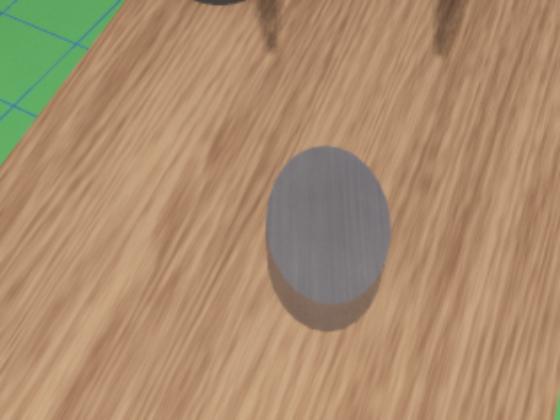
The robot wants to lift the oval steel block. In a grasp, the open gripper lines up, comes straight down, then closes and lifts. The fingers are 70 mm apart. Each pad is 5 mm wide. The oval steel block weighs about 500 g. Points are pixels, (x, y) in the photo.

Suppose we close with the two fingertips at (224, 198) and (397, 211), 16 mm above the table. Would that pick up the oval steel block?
Yes
